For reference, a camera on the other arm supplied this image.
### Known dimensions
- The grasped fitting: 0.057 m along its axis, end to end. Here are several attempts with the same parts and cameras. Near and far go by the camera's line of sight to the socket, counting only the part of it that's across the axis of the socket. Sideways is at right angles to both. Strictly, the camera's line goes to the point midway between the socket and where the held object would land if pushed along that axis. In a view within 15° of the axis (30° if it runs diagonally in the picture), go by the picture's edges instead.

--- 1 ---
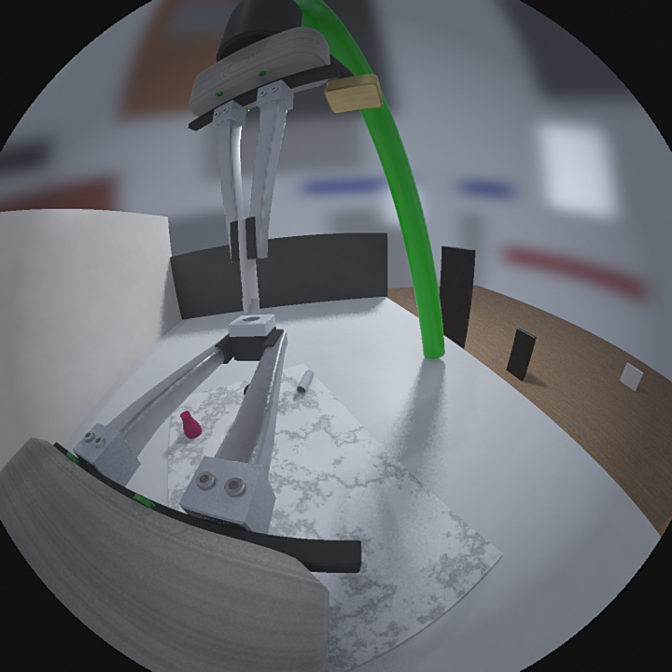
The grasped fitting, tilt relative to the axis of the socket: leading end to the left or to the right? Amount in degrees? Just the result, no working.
Left, 1°
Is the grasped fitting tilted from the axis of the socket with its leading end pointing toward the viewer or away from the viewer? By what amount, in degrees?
Toward, 2°
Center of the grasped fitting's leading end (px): (252, 312)
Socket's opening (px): (251, 319)
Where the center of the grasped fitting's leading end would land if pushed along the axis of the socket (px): (253, 318)
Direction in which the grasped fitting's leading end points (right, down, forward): [0.03, 0.95, 0.31]

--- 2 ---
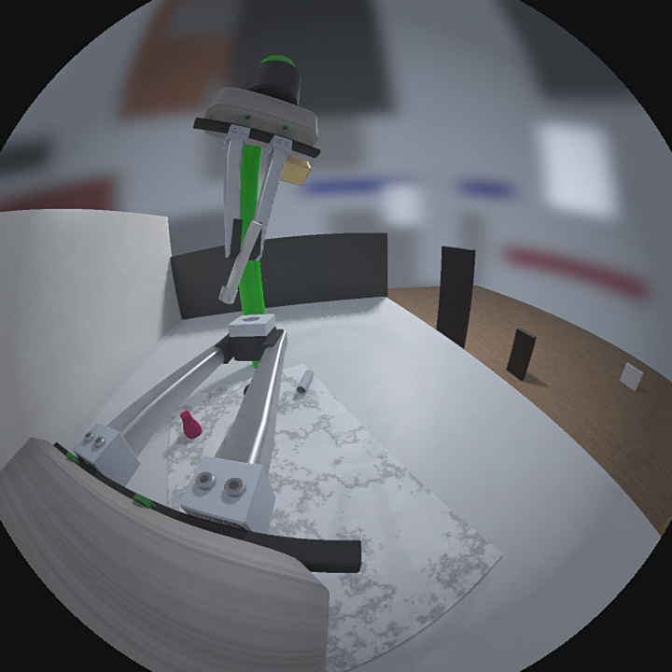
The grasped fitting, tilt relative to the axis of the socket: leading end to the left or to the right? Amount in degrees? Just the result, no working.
Left, 25°
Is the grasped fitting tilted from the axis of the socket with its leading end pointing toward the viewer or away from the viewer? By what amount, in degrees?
Away, 16°
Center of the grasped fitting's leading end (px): (227, 300)
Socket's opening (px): (251, 319)
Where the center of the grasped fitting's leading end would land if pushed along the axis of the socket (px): (229, 314)
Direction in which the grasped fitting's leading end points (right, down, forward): [-0.45, 0.82, 0.35]

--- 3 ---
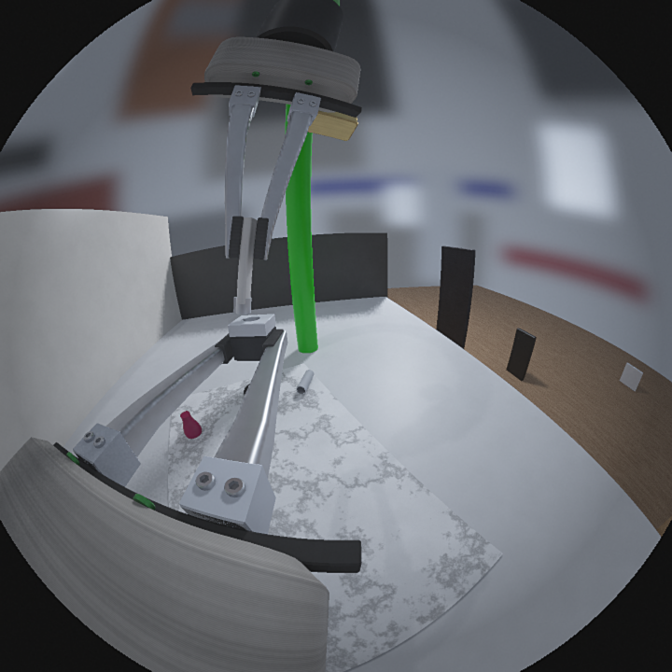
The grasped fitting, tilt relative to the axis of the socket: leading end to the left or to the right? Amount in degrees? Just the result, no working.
Left, 10°
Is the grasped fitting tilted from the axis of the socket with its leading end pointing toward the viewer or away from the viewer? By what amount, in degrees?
0°
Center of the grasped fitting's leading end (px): (243, 313)
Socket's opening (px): (251, 319)
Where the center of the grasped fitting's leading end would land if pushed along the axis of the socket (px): (244, 320)
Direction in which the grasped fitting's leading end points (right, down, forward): [-0.12, 0.95, 0.27]

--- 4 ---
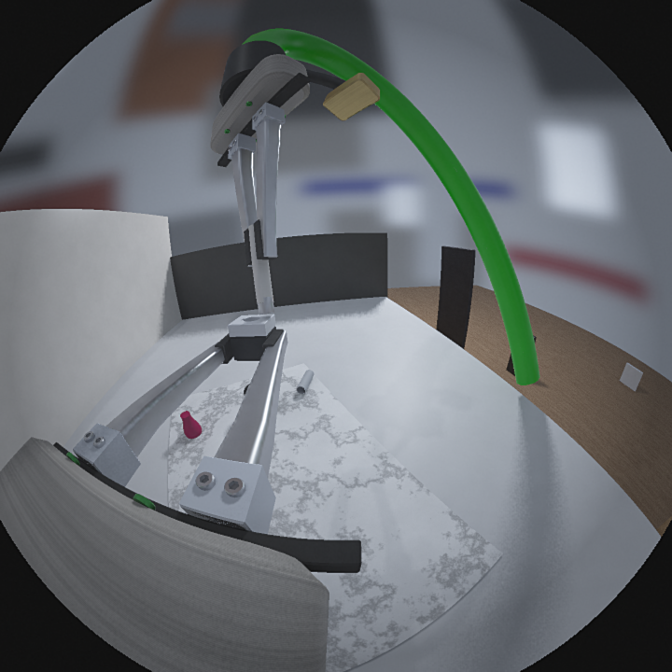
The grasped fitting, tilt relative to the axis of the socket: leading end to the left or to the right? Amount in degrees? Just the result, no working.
Right, 2°
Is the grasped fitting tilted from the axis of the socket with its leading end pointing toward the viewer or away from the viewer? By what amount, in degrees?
Toward, 16°
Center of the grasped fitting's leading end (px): (267, 313)
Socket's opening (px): (251, 319)
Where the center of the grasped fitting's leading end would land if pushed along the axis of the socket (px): (267, 317)
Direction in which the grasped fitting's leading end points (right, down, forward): [0.15, 0.98, 0.09]

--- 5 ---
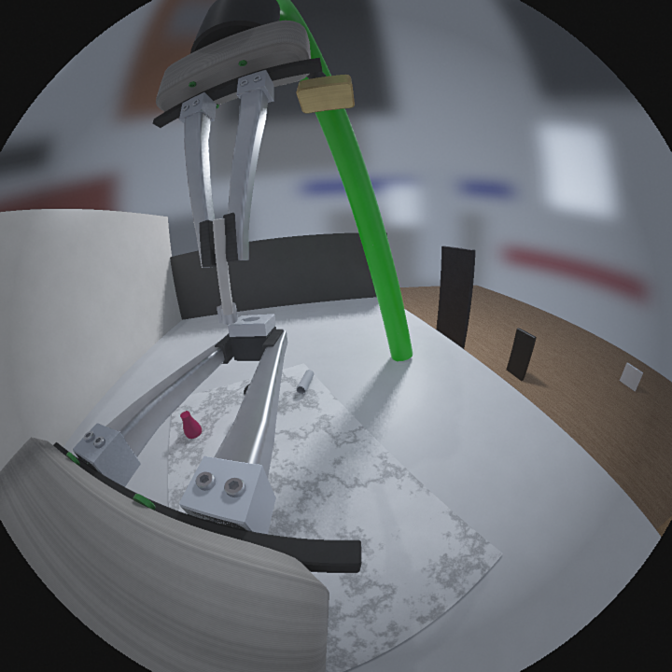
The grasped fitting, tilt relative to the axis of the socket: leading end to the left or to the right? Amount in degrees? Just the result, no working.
0°
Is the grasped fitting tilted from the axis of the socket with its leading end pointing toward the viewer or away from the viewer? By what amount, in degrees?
Away, 12°
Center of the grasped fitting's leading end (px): (230, 320)
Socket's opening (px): (251, 319)
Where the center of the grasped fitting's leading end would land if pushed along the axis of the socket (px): (230, 326)
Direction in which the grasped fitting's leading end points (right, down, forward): [-0.05, 0.85, 0.52]

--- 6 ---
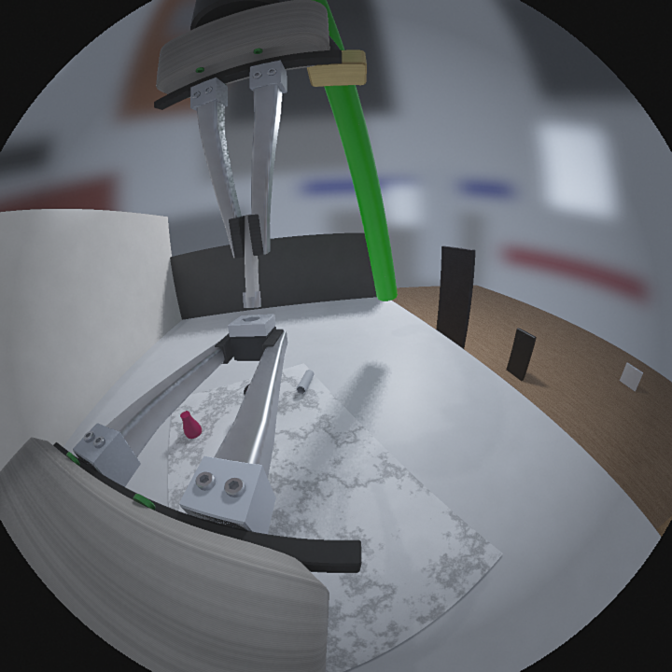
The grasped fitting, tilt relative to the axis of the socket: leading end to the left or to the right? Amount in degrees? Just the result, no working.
Left, 3°
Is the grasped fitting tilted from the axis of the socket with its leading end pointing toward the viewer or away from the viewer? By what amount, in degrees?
Toward, 9°
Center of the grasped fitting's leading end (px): (253, 307)
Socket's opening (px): (251, 319)
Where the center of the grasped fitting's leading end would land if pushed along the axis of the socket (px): (255, 318)
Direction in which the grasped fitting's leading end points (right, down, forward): [0.04, 0.98, 0.18]

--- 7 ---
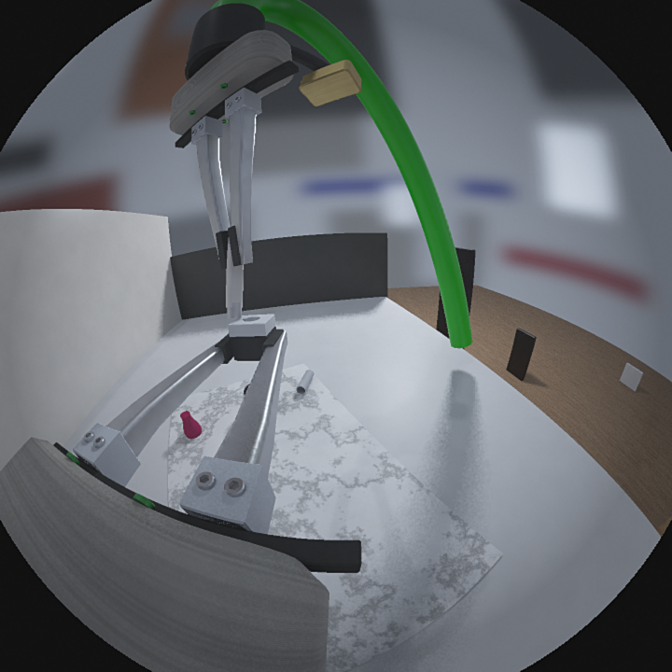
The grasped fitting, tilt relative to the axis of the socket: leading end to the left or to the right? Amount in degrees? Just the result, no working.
Left, 7°
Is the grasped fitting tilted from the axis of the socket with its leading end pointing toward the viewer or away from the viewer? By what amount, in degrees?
Toward, 11°
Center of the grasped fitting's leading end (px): (234, 317)
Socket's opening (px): (251, 319)
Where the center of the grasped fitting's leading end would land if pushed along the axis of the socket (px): (234, 319)
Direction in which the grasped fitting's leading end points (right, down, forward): [-0.01, 0.99, 0.12]

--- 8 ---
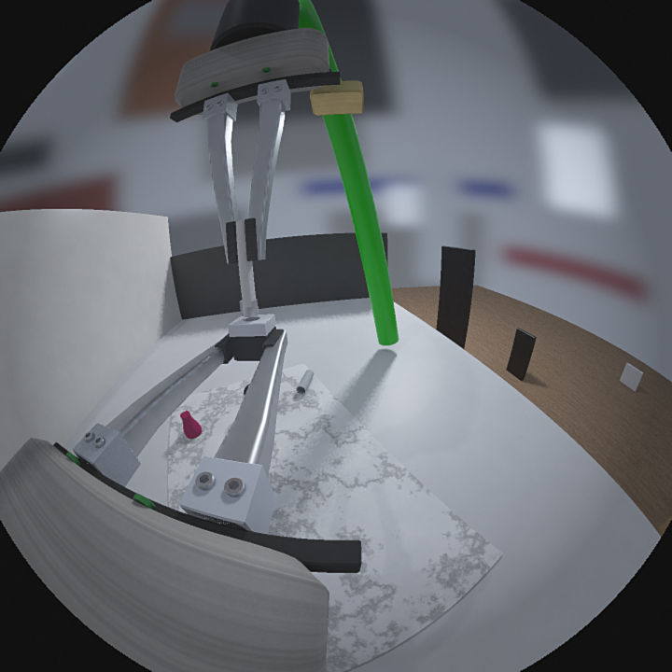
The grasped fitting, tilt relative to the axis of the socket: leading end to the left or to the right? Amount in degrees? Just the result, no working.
0°
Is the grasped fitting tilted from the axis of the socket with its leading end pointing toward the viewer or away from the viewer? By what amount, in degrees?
0°
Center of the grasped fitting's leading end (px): (251, 315)
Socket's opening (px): (251, 319)
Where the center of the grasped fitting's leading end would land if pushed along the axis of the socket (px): (251, 319)
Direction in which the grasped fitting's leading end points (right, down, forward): [0.04, 0.94, 0.34]
